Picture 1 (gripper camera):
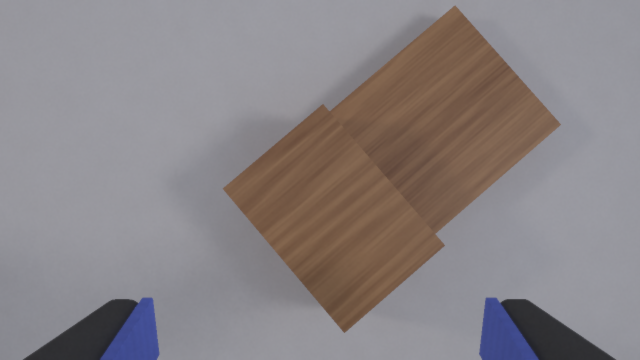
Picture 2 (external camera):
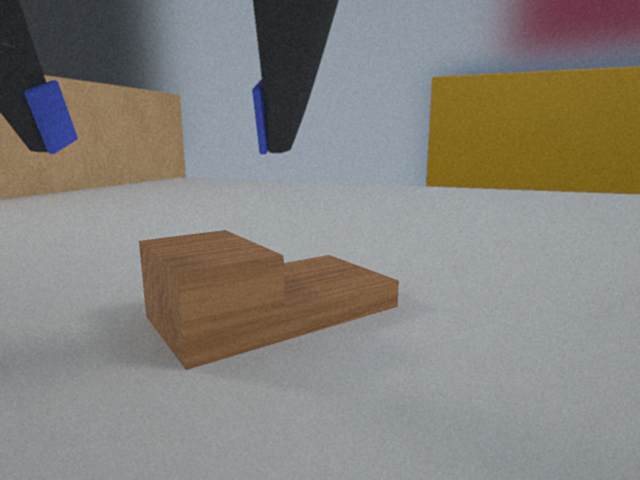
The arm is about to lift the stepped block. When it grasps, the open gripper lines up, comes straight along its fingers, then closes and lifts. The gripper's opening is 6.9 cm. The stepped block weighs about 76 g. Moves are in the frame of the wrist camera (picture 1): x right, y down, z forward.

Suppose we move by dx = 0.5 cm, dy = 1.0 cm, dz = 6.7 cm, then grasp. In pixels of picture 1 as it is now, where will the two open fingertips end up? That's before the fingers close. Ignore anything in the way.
[237, 295] and [431, 295]

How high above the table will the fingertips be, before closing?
0.8 cm

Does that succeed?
No

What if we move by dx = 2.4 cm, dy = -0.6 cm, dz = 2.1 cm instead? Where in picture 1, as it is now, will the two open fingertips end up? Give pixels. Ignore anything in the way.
[279, 279] and [548, 278]
